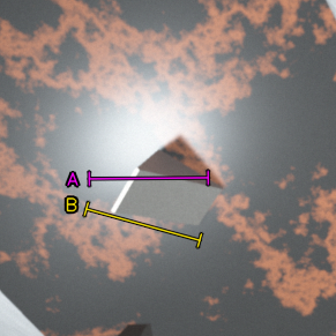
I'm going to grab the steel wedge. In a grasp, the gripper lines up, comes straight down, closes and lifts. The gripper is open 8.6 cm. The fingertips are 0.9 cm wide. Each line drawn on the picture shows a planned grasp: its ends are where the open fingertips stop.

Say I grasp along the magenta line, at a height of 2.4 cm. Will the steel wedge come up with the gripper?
No.
